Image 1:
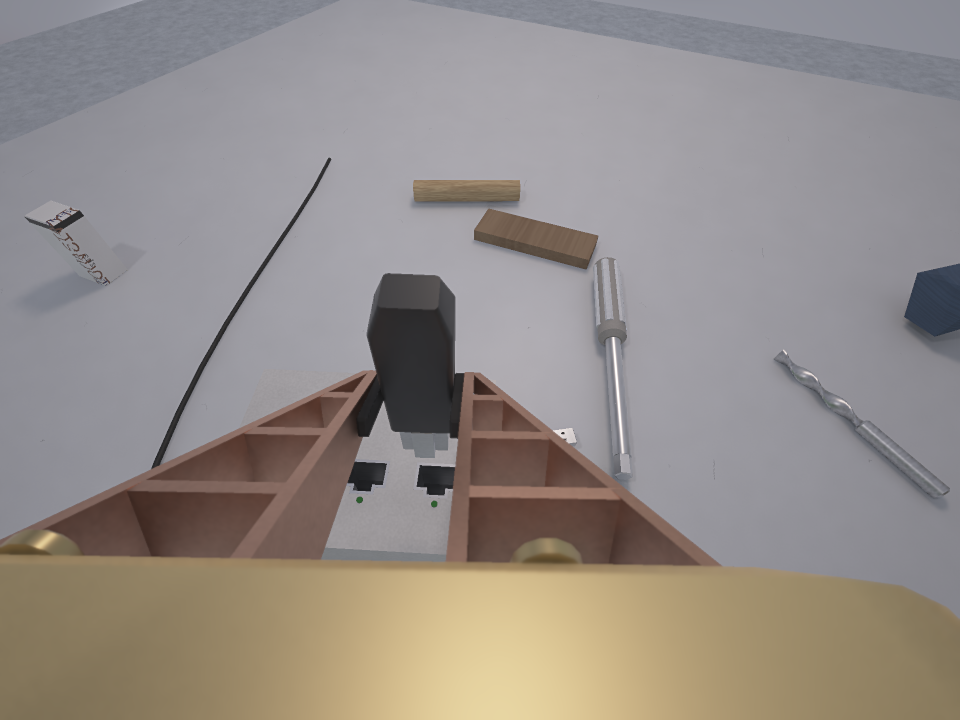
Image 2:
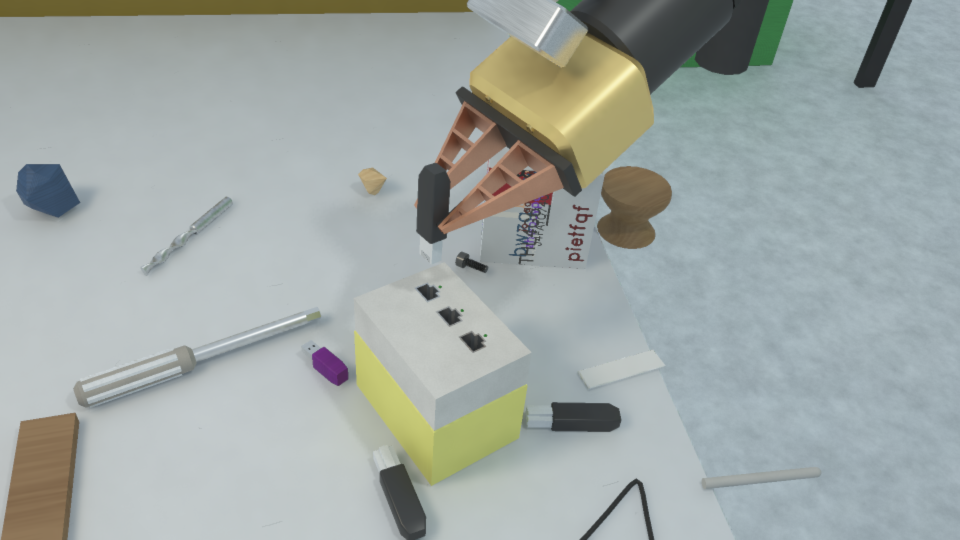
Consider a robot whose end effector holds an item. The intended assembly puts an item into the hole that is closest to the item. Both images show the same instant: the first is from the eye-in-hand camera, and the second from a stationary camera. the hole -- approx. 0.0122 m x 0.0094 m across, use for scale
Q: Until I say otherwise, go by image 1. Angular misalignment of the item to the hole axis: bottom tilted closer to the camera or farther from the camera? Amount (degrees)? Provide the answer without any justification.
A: 3° farther

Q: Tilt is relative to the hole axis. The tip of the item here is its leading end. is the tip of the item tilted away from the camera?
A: yes

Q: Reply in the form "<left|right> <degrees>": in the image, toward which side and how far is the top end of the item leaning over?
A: right 2

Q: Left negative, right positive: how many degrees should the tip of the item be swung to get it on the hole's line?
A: 2°

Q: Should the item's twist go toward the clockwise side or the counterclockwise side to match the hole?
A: clockwise

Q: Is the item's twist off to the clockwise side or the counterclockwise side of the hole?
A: counterclockwise

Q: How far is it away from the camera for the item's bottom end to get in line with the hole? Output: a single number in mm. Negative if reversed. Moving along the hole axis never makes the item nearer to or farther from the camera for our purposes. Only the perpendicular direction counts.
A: 0
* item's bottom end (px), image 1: [426, 438]
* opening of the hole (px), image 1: [437, 477]
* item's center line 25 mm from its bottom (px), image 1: [421, 390]
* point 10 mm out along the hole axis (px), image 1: [435, 463]
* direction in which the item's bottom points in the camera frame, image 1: [-0.05, 0.57, 0.82]
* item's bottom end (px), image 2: [430, 257]
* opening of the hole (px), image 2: [427, 292]
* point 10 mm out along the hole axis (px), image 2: [427, 279]
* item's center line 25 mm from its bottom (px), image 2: [432, 219]
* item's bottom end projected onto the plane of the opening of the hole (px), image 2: [429, 293]
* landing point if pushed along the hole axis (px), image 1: [434, 478]
